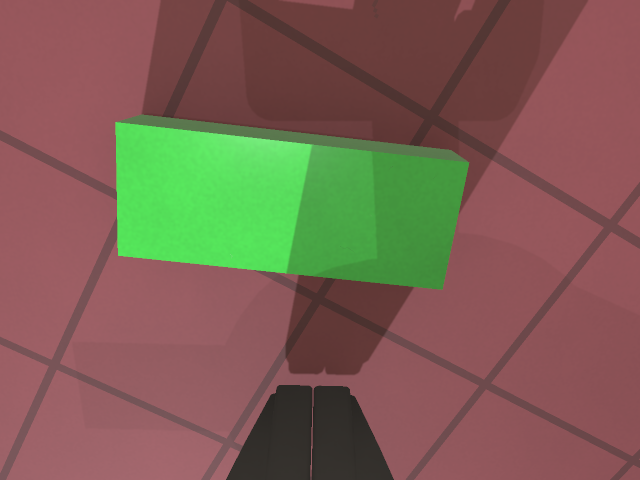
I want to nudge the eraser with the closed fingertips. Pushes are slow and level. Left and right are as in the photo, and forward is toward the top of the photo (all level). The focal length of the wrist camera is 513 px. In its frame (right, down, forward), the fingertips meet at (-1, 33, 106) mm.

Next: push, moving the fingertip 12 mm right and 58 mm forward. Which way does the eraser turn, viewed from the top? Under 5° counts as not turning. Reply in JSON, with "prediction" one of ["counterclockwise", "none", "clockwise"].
{"prediction": "counterclockwise"}
